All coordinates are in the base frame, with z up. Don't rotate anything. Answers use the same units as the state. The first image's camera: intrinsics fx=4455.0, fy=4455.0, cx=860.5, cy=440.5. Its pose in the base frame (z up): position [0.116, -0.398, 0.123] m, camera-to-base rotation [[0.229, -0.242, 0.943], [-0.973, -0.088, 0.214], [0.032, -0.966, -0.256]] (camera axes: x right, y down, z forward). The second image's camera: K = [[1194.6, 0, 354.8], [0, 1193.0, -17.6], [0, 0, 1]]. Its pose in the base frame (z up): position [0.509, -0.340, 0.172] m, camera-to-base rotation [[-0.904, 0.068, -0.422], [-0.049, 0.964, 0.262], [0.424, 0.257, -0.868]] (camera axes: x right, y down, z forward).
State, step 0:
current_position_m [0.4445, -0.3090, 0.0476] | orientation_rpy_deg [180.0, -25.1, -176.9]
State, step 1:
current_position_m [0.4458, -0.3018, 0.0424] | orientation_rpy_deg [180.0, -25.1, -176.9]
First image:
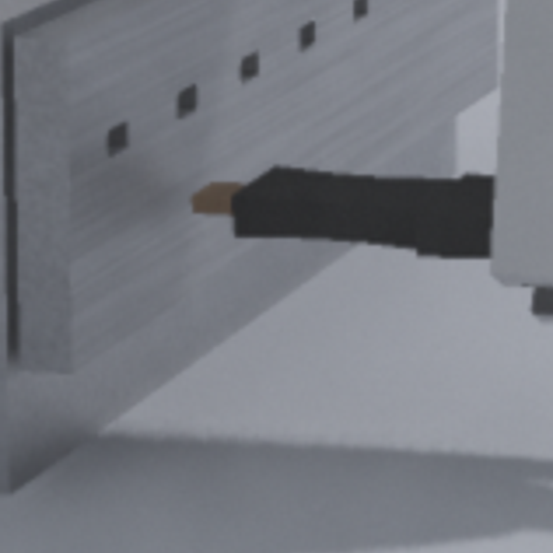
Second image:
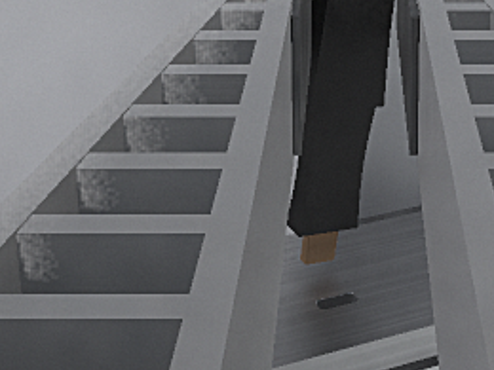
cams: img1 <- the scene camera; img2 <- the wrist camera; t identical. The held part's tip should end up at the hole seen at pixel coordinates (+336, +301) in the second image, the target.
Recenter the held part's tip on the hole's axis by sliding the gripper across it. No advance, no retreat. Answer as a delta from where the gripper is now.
[0.0007, 0.0000, 0.0077]
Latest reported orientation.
[180.0, -25.1, -176.9]
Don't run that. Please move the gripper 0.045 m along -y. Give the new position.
[0.4458, -0.3468, 0.0424]
